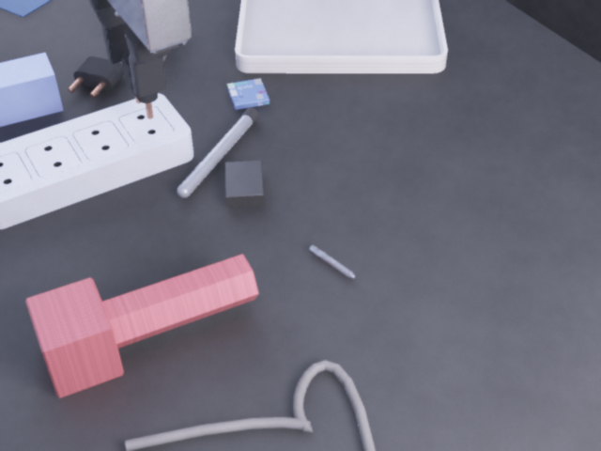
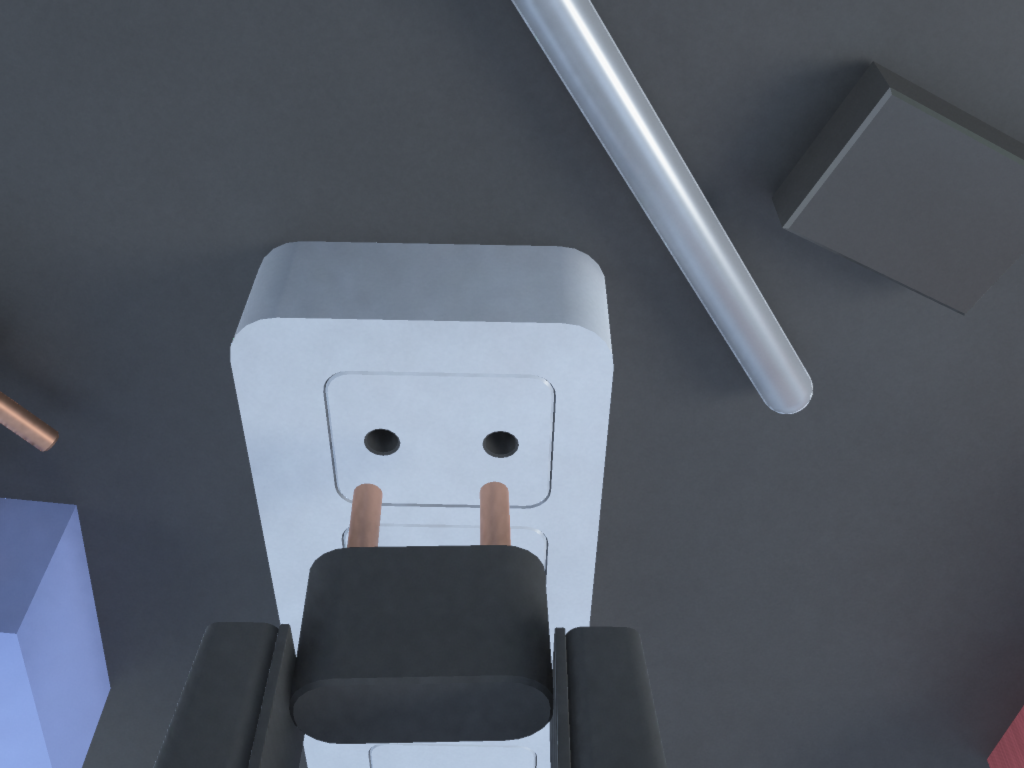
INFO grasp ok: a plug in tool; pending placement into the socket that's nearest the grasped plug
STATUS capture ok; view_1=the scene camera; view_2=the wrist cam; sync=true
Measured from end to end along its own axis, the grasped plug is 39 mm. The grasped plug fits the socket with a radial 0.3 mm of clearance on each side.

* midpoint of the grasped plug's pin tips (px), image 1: (144, 109)
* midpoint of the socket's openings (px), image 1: (146, 124)
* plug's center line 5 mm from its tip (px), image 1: (143, 103)
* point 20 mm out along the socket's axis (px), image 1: (142, 100)
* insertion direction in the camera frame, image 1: [0.01, 0.72, 0.70]
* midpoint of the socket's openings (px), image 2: (441, 443)
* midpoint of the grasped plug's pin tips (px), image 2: (431, 490)
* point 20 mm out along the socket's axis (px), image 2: (432, 535)
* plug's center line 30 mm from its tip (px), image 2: (424, 654)
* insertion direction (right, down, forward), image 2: [0.01, -0.63, 0.78]
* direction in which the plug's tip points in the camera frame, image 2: [-0.03, -0.63, 0.78]
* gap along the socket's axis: 11.7 mm
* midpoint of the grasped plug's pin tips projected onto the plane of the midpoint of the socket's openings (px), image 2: (436, 439)
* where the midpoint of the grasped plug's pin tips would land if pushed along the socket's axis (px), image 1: (147, 123)
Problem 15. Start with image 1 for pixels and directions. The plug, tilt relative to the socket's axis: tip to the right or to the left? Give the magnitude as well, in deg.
left, 1°
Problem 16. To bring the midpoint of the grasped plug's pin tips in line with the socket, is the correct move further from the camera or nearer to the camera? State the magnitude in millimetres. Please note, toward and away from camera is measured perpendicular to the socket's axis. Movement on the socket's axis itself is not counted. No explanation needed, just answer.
nearer, 1.0 mm
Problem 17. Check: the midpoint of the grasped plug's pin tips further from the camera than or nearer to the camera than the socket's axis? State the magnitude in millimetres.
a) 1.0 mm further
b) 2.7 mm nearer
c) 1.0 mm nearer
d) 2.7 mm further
a
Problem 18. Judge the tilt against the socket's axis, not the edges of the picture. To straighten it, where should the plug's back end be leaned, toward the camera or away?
It should be leaned away from the camera.
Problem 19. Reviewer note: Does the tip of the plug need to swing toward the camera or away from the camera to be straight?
The tip needs to swing 2° toward the camera.
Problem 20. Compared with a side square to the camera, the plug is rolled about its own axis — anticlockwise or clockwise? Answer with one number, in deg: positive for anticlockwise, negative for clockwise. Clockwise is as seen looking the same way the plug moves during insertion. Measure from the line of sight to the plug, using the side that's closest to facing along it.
18
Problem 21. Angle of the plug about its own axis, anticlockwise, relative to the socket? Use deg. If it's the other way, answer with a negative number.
0
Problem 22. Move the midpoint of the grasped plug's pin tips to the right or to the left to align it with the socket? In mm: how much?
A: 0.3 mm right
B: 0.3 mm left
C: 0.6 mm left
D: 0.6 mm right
C
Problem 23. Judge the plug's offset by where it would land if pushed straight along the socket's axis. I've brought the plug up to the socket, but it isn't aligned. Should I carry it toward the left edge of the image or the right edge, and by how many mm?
The left edge, 0.6 mm
